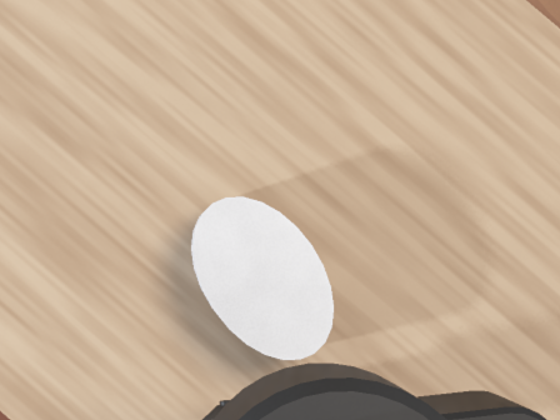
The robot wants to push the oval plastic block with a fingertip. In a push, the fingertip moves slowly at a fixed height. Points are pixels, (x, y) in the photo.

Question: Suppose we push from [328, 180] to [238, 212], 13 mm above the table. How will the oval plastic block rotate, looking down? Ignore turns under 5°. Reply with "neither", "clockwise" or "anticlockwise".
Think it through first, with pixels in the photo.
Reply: In the photo, it goes mostly left.
The center of mass is at [259, 277].
The push's line passes above the center of mass.
Pushing left, above the center of mass, turns it counterclockwise.
Answer: anticlockwise
